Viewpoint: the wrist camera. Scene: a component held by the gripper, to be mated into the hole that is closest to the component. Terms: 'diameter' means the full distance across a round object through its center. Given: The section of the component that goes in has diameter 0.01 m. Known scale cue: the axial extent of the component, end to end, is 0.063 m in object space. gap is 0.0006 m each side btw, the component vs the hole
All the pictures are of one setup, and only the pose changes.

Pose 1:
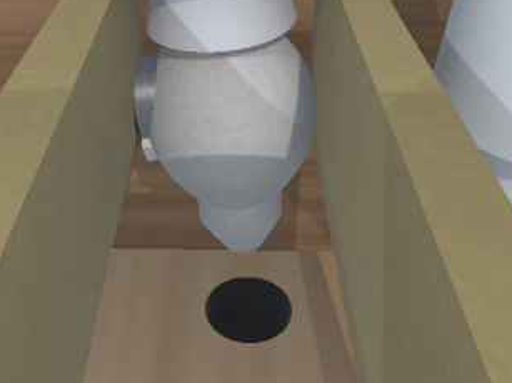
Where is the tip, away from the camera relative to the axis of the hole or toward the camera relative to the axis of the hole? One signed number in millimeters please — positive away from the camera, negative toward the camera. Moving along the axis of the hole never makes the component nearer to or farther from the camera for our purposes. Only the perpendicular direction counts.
1.3
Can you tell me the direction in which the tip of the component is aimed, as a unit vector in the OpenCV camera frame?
[0.09, 0.90, 0.43]

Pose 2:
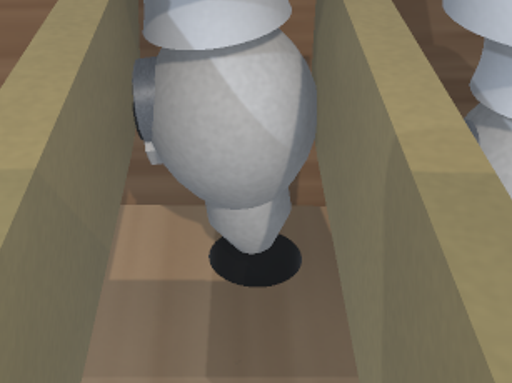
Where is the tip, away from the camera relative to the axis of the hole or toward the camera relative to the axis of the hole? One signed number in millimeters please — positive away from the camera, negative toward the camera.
2.3
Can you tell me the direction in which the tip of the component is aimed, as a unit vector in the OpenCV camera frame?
[0.15, 0.90, 0.41]

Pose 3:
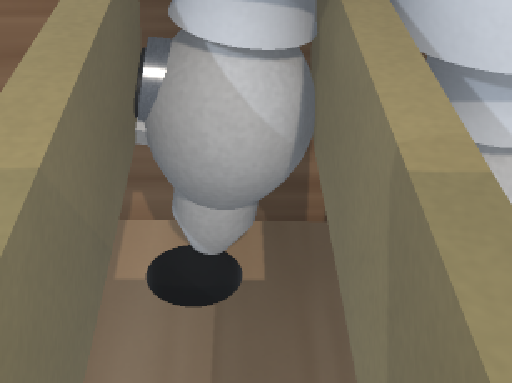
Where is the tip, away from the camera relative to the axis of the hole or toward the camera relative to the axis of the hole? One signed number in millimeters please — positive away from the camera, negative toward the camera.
5.5
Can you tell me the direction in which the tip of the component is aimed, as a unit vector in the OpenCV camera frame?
[-0.14, 0.90, 0.40]

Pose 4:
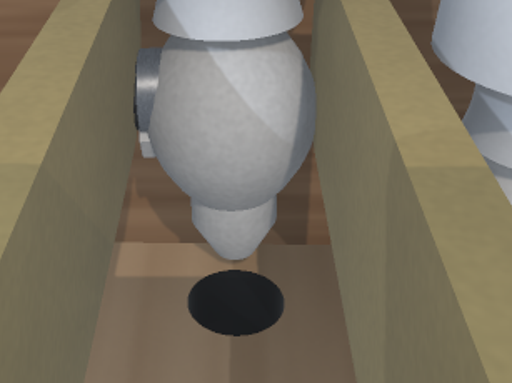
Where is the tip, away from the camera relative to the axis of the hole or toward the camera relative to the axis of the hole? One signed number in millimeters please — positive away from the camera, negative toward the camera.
6.4
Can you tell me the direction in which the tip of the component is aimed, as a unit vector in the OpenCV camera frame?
[0.03, 0.93, 0.37]

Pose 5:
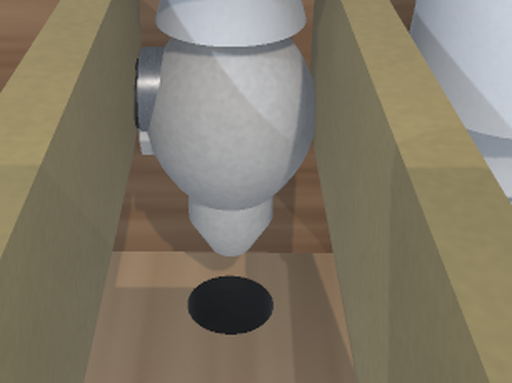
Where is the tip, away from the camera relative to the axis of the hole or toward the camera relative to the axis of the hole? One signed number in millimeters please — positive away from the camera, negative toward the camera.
-1.8
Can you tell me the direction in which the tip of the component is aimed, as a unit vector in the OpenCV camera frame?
[0.00, 0.91, 0.40]

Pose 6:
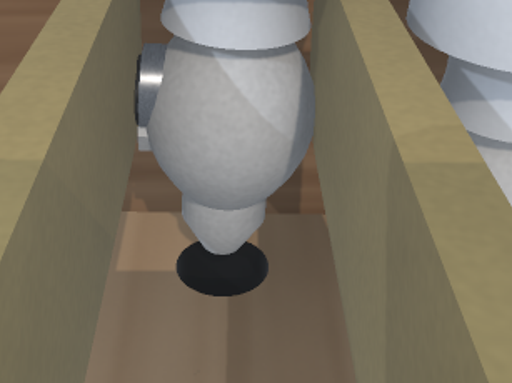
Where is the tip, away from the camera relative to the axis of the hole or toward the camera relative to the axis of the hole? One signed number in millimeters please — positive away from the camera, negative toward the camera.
2.6
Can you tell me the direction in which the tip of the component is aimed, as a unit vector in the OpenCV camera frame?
[-0.06, 0.91, 0.42]

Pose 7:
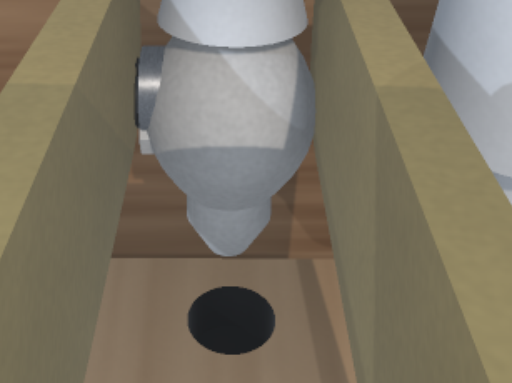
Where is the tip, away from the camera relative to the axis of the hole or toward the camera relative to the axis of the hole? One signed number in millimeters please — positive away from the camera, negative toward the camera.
2.1
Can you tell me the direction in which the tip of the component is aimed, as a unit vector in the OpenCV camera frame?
[-0.02, 0.91, 0.41]

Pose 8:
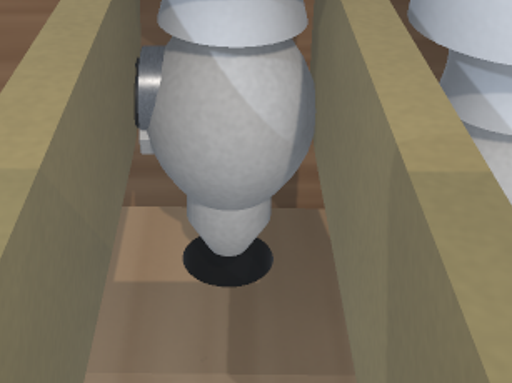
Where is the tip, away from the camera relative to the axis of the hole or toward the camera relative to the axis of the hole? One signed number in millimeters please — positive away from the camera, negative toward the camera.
0.0
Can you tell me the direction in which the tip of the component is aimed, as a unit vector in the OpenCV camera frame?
[-0.02, 0.91, 0.41]
